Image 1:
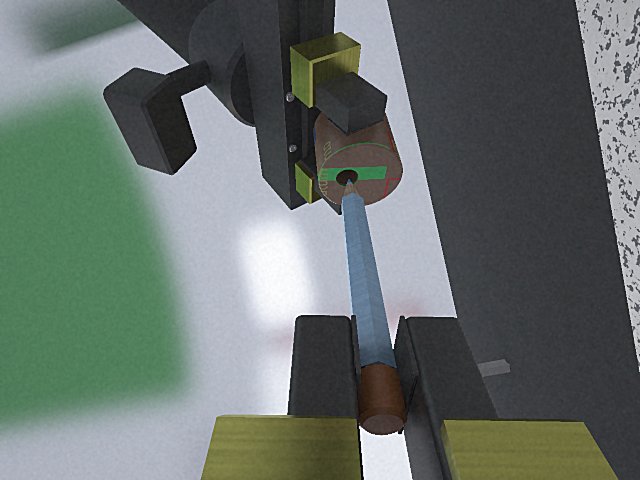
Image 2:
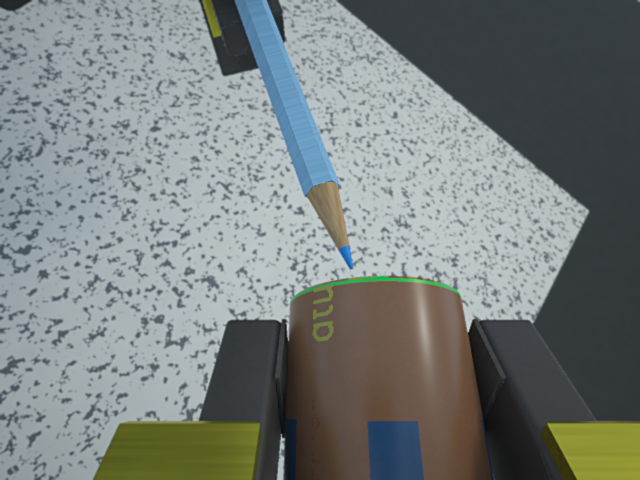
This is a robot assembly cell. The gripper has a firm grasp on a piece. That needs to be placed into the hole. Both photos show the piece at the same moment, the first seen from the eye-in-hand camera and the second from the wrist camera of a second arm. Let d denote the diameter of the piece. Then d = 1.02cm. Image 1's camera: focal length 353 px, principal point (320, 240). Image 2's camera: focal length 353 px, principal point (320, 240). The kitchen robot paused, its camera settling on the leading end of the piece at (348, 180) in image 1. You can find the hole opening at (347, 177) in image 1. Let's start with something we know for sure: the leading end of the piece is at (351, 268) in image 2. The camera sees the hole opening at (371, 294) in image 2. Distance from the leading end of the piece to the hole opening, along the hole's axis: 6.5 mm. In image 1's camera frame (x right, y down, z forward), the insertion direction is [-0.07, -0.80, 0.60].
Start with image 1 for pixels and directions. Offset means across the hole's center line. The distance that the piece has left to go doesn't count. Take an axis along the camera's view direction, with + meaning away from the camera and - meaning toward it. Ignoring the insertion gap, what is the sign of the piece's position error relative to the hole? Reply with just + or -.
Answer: -

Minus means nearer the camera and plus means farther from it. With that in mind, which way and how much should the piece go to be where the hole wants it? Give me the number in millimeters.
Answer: +4 mm

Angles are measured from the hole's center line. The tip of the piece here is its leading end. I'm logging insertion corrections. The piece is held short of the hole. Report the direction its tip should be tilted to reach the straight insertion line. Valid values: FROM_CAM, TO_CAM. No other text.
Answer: TO_CAM

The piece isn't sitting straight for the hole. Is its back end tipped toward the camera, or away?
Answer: Toward

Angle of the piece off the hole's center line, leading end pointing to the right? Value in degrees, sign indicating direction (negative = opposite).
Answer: 1
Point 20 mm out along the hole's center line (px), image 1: (352, 207)
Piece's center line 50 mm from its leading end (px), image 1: (357, 240)
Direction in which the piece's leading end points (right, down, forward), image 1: [0.01, -0.57, 0.82]
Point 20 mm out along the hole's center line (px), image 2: (366, 220)
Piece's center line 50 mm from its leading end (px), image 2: (292, 111)
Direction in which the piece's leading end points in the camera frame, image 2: [0.32, 0.89, -0.33]
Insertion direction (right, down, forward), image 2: [0.00, 0.90, -0.43]
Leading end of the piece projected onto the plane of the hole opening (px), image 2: (352, 294)
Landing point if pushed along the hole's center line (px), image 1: (347, 171)

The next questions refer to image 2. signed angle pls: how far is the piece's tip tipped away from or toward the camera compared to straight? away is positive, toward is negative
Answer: +7°

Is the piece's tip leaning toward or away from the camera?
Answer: It's leaning away from the camera.

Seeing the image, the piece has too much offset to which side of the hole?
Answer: The left

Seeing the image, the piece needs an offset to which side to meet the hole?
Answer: The right
